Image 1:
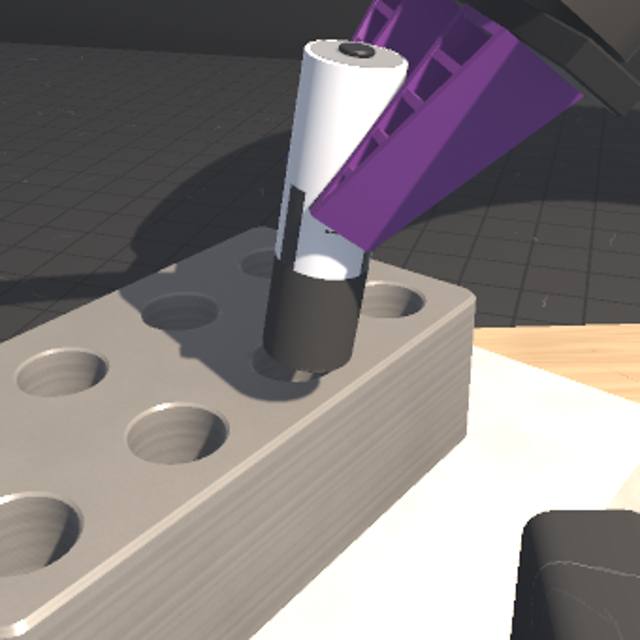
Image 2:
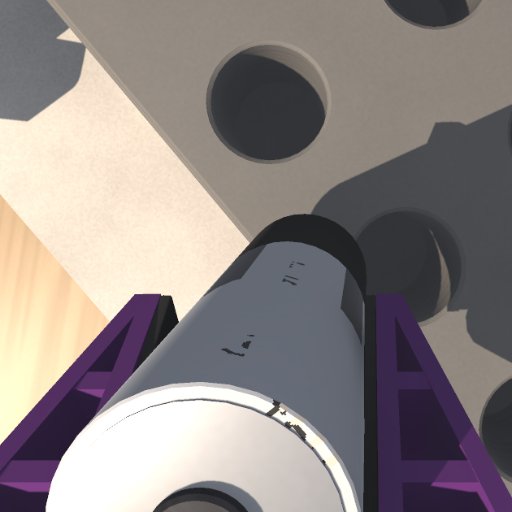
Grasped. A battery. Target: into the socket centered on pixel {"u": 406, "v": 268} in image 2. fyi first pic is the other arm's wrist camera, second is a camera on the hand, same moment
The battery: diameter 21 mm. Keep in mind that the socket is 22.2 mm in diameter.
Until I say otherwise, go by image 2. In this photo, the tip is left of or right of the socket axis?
left

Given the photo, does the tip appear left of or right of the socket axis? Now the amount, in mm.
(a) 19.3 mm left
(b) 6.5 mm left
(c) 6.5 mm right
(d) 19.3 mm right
a

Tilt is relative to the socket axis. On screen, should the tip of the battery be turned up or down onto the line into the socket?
down

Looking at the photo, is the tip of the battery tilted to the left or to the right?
To the right.

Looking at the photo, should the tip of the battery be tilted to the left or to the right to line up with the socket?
To the left.

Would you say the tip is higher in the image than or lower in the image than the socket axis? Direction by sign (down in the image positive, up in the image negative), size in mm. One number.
-0.6

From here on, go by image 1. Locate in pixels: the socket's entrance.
(293, 356)

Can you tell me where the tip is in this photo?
(307, 347)

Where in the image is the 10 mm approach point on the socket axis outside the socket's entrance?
(293, 322)

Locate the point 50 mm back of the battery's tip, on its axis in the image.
(340, 146)

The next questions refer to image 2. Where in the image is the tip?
(305, 274)

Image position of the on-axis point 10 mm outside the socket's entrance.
(413, 273)

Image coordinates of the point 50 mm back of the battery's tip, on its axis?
(254, 402)

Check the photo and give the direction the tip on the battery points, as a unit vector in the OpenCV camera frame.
[0.00, -0.14, 0.99]

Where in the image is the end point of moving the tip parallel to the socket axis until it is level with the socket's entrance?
(306, 265)

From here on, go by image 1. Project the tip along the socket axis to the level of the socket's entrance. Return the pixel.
(307, 398)

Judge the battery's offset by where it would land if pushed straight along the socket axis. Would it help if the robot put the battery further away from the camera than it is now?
Yes

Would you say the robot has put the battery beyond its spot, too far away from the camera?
No
